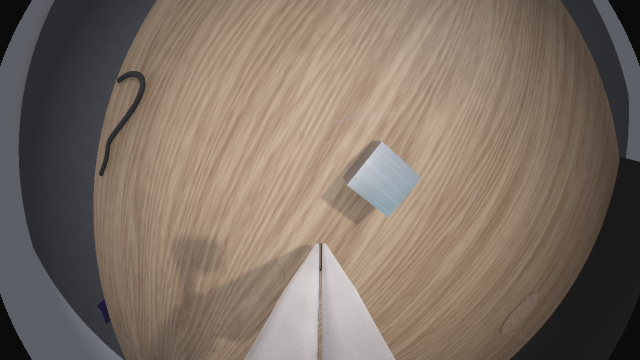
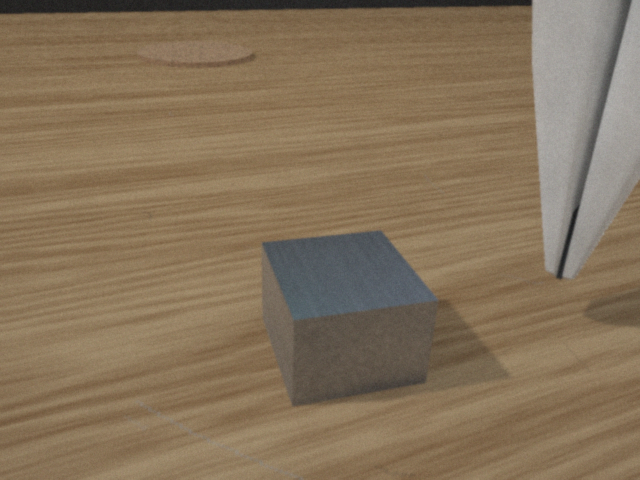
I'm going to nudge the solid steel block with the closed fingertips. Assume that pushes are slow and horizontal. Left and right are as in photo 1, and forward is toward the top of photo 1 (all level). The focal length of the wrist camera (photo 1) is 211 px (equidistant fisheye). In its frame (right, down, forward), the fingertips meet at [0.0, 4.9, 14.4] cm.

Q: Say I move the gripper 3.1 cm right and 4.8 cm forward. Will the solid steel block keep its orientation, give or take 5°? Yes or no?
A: No

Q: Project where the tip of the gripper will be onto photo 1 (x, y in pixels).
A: [368, 183]

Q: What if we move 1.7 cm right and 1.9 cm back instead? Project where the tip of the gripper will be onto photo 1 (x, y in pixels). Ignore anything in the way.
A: [343, 269]

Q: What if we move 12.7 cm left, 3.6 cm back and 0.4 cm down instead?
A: [184, 269]
